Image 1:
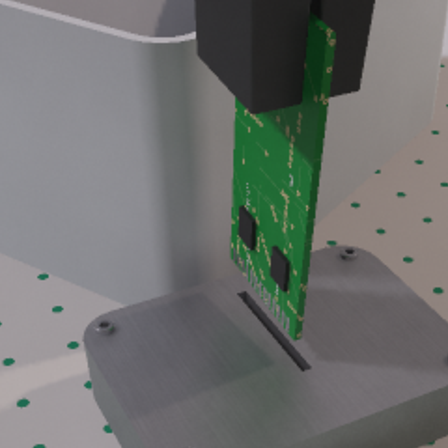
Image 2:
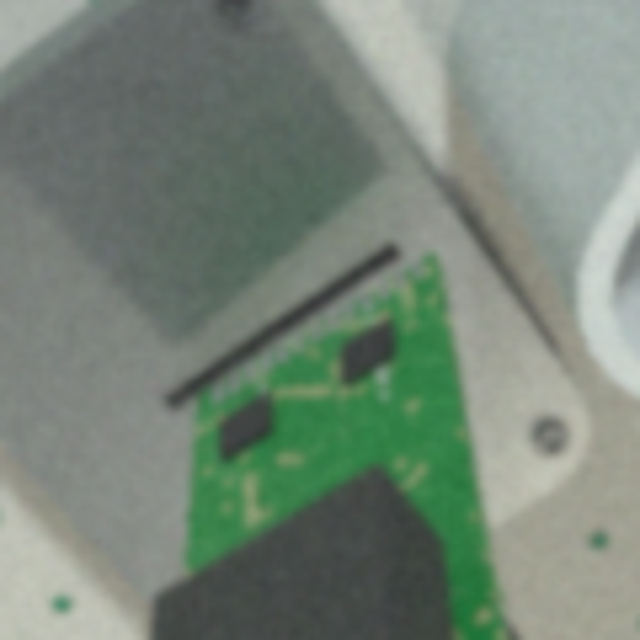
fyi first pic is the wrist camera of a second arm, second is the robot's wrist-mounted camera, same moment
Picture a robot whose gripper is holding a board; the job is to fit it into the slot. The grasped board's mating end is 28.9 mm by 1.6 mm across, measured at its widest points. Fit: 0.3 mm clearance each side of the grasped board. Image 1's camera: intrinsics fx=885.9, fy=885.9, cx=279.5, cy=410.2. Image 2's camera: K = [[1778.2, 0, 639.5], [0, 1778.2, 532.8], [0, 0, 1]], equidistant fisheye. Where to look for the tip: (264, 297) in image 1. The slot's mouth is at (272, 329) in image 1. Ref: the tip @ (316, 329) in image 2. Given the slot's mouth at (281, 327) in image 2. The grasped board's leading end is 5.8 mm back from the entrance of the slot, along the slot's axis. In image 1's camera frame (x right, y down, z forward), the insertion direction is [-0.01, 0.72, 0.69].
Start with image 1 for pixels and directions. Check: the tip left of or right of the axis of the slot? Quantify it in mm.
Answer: left, 1.8 mm
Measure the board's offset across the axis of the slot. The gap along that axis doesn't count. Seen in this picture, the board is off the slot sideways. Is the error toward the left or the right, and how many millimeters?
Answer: Toward the left, 1.8 mm
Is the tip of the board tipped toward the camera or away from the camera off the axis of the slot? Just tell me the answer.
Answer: away
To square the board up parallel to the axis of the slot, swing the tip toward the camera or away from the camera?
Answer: toward
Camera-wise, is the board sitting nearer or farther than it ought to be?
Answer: farther
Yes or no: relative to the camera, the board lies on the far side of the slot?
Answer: Yes
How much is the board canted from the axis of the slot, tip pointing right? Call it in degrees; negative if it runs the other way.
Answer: -3
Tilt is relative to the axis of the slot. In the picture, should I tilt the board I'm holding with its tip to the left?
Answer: No
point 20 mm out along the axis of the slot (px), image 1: (273, 248)
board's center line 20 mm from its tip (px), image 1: (269, 217)
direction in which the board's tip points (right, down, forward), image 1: [-0.07, 0.67, 0.74]
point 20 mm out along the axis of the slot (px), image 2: (295, 414)
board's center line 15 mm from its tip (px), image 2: (319, 404)
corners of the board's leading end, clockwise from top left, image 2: (196, 396), (433, 249), (442, 261), (206, 407)
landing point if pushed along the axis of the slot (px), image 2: (312, 306)
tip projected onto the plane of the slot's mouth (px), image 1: (264, 318)
